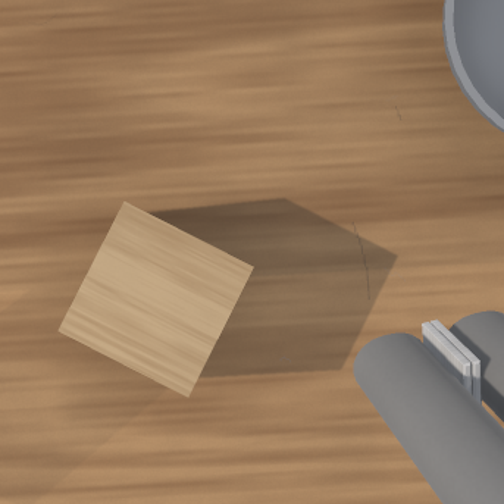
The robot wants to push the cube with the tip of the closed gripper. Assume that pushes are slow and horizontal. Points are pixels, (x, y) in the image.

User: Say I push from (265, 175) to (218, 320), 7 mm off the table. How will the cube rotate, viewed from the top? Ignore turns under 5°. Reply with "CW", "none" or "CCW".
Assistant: CW
